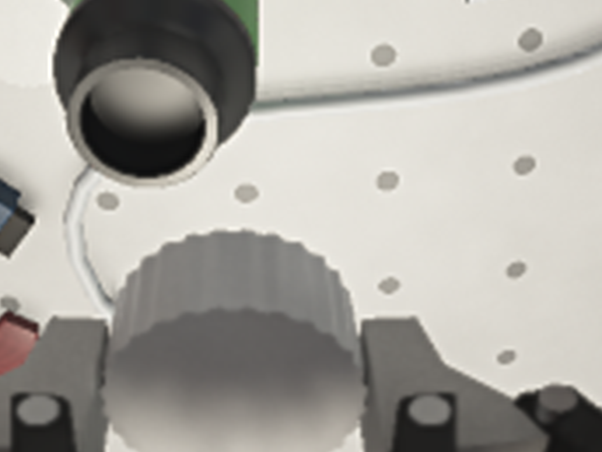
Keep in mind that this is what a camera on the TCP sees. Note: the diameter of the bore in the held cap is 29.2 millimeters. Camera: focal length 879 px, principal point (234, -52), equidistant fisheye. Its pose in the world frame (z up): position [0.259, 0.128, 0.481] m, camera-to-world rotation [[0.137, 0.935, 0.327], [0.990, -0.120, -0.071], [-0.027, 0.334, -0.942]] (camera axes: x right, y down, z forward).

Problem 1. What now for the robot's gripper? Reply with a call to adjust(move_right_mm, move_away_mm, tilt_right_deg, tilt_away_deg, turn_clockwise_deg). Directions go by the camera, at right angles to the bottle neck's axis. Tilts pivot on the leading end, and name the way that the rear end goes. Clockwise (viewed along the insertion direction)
adjust(-17.8, -5.2, -1, 2, 0)
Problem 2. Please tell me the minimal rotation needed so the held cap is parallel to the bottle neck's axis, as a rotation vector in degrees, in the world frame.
[2, 2, 0]
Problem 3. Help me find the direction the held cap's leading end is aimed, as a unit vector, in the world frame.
[0.03, -0.03, -1.00]
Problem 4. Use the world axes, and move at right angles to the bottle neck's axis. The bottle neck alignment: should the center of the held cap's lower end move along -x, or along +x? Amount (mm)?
10 mm -x
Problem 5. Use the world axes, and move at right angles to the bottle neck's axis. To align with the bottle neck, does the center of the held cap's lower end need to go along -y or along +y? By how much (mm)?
16 mm -y
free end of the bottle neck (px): (142, 125)
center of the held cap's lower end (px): (233, 323)
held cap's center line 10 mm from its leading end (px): (233, 373)
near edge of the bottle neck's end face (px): (148, 59)
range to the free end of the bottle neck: 15.3 cm
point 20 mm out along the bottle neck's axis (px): (126, 192)
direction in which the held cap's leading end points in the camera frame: [0.00, -0.30, 0.95]
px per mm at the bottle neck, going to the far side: 4.9
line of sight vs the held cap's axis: 42 degrees
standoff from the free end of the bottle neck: 41 mm
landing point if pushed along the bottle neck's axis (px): (240, 163)
